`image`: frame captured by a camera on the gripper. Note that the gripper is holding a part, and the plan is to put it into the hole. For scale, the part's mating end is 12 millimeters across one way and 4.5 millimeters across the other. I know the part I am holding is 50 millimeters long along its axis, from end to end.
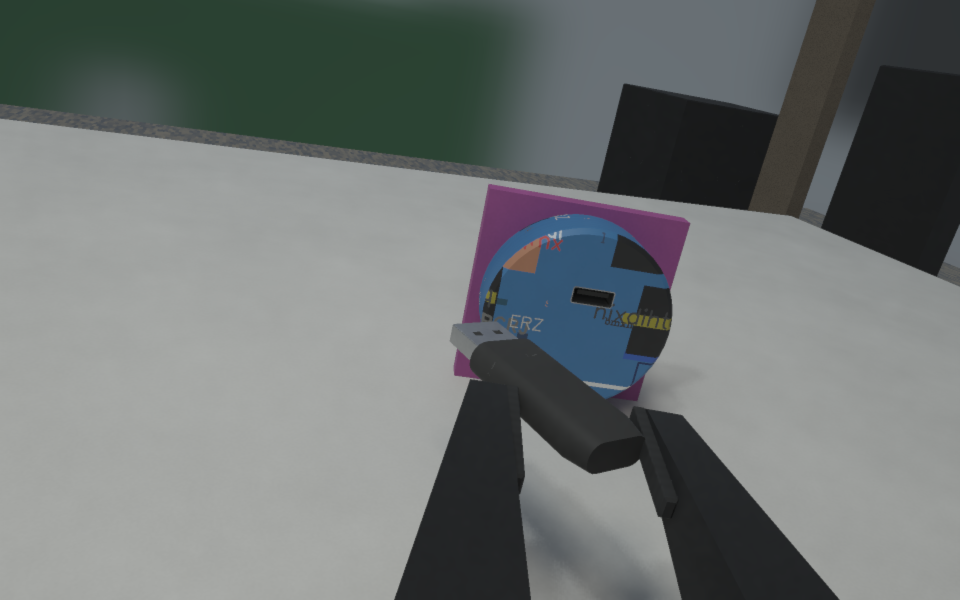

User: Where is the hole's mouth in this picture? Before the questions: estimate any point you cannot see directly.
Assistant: [592, 297]
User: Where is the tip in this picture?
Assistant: [473, 330]
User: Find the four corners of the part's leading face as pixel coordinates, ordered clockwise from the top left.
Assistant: [452, 323], [496, 320], [493, 338], [448, 341]
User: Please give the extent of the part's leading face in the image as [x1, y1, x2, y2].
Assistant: [448, 320, 496, 341]
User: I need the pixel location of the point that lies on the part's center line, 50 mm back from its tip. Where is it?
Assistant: [616, 454]
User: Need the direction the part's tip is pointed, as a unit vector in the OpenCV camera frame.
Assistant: [-0.51, -0.40, 0.76]
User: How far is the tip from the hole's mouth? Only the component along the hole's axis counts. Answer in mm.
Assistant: 45.1 mm
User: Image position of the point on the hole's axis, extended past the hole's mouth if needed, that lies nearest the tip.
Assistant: [631, 365]
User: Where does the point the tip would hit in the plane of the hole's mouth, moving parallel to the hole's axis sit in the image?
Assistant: [465, 267]
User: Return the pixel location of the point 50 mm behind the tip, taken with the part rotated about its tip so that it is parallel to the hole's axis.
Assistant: [487, 454]
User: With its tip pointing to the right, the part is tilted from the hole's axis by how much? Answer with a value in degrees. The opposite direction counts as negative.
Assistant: -24
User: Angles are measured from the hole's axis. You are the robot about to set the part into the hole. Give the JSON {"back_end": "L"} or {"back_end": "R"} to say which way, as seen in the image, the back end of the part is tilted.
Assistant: {"back_end": "R"}
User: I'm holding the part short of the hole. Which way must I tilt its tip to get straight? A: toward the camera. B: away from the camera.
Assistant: B
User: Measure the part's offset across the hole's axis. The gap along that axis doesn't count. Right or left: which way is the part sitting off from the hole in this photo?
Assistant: left
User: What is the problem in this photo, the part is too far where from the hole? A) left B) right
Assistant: A
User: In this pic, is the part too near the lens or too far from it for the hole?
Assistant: Too near
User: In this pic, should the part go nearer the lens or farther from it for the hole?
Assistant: Farther
